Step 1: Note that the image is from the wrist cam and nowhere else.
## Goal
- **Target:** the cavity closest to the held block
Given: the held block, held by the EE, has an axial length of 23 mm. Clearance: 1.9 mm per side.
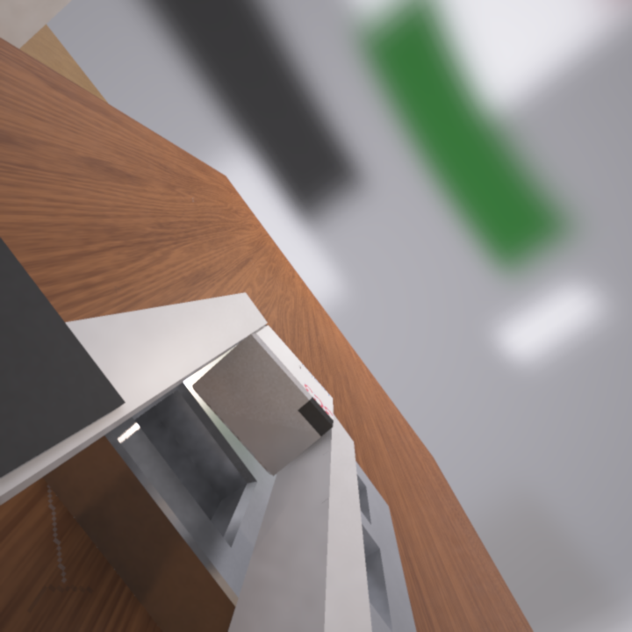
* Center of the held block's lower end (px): (239, 418)
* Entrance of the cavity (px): (202, 452)
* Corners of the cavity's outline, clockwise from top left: (138, 416), (182, 386), (252, 480), (228, 535)
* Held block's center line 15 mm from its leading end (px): (277, 386)
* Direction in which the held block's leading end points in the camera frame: [-0.75, 0.65, 0.09]
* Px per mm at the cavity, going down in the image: 3.7
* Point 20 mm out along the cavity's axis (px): (260, 413)
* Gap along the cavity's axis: 11 mm
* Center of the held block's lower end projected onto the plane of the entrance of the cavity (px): (211, 438)
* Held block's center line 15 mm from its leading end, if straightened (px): (280, 391)
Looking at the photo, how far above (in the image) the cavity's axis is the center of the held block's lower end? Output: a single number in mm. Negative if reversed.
2
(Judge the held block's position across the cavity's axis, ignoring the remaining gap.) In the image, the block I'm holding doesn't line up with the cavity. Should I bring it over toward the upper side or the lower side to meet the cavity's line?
lower
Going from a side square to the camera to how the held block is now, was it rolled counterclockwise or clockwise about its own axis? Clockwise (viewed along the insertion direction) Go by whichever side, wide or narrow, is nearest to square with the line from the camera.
Counterclockwise
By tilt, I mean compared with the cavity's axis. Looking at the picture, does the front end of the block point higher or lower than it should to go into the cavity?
lower
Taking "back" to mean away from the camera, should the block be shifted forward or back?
forward
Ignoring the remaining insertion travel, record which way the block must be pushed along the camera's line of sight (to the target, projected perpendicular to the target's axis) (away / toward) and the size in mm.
Toward, 8 mm
